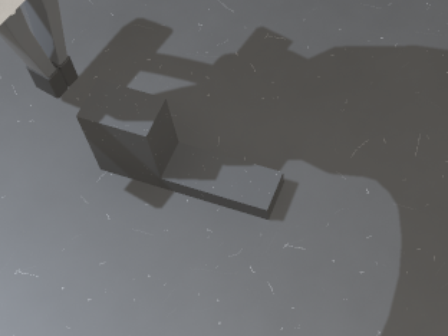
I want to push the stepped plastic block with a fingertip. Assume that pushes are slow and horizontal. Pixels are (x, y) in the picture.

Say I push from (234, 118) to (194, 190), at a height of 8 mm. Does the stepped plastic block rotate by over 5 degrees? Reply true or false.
true
